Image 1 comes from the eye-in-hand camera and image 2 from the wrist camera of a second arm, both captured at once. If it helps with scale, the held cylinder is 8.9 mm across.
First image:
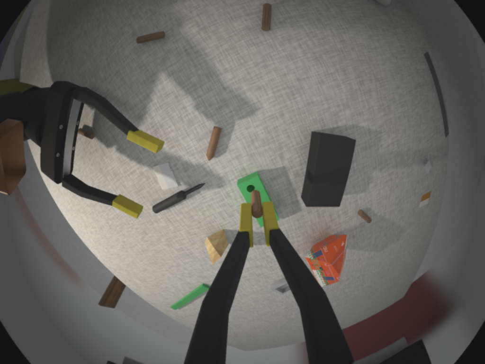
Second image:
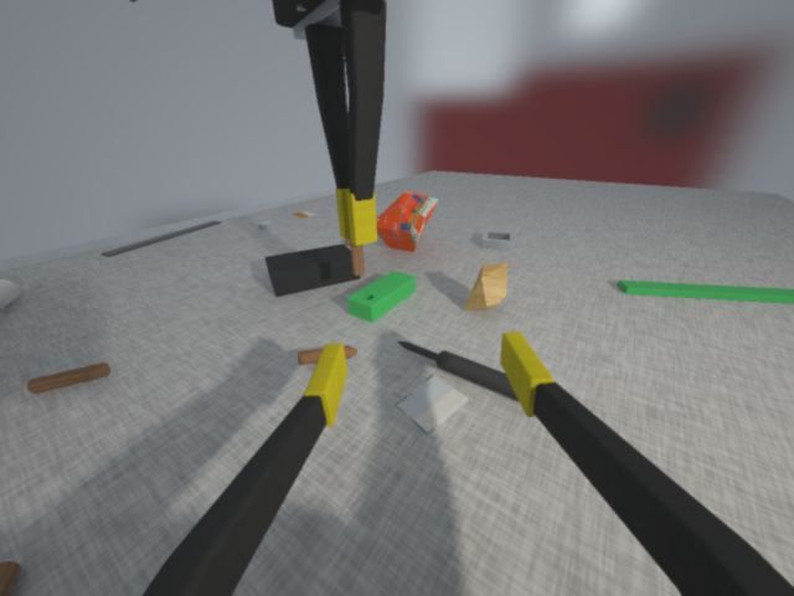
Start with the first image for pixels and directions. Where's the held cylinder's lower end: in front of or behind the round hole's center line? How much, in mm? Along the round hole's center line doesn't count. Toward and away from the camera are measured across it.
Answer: 4.0 mm in front
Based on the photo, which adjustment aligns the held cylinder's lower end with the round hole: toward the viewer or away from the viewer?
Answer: away
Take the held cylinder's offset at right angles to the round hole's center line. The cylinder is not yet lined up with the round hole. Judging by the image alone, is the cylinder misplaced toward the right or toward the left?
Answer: Toward the right
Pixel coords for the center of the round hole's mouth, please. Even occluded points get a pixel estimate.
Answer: (250, 188)
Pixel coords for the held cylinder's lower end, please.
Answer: (255, 193)
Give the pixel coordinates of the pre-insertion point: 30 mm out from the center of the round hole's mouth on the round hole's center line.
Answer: (251, 203)
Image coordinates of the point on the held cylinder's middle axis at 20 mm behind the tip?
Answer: (256, 204)
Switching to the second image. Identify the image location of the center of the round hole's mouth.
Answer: (367, 297)
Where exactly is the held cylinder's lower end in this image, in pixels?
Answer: (358, 273)
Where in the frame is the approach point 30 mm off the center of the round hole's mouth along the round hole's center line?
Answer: (365, 261)
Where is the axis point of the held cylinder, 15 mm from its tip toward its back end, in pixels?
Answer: (357, 255)
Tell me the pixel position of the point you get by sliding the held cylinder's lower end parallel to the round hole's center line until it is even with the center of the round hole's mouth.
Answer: (360, 296)
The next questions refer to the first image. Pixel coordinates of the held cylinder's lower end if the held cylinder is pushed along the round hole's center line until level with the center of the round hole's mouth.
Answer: (254, 184)
